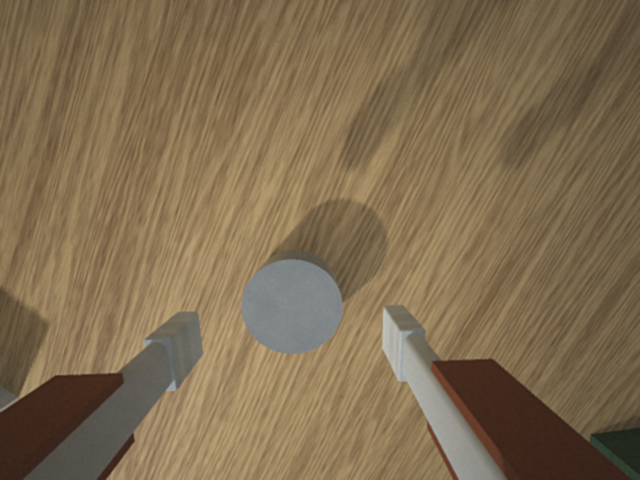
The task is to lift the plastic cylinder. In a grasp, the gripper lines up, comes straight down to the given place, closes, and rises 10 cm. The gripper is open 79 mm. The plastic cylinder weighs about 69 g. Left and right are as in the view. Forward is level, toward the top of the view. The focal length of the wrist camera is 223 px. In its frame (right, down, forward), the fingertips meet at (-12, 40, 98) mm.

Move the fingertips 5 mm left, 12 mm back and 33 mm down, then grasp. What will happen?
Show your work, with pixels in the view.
Open fingertips: (222, 319) and (356, 315)
Their height above the table: 29 mm
Way in: clear.
Between the pads: nothing. They close 3 mm short of it.
Answer: The fingers miss it, and close on air.
